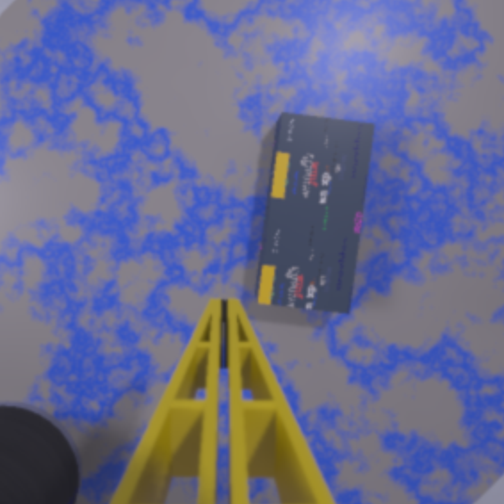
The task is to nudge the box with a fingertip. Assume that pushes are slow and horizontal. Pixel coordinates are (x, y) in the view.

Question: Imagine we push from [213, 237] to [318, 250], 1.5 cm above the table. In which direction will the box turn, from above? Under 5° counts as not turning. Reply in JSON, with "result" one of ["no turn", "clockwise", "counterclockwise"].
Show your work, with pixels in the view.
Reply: In the view, it goes mostly right.
The center of mass is at [311, 213].
The push's line passes below the center of mass.
Pushing right, below the center of mass, turns it counterclockwise.
Answer: {"result": "counterclockwise"}
